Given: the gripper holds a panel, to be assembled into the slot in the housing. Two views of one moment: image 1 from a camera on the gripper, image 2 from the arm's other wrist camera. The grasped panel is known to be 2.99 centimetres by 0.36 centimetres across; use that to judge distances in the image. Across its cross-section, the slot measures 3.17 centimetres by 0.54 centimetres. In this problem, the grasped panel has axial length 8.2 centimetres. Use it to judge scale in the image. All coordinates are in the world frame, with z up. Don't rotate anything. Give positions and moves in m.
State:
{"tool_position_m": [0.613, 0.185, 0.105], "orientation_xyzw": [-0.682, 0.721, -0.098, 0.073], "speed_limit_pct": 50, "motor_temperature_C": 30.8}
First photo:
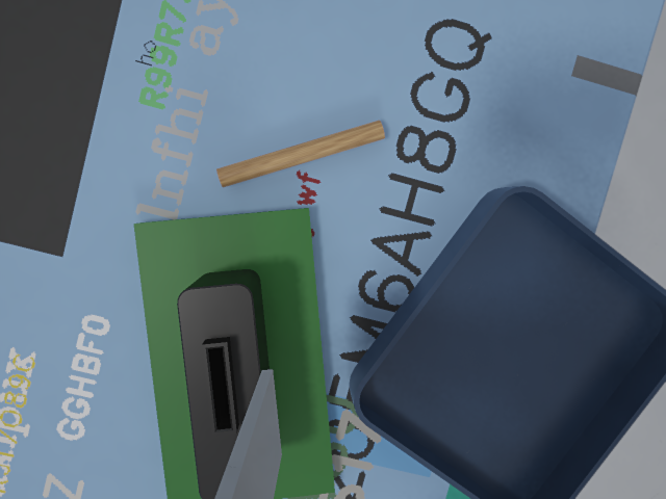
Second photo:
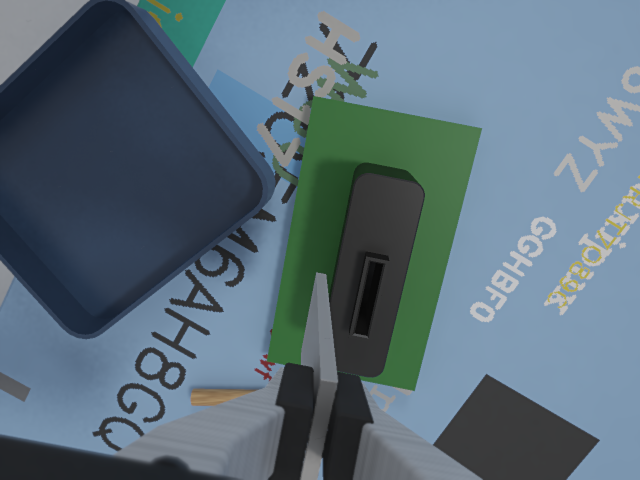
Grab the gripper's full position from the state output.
[0.613, 0.185, 0.105]
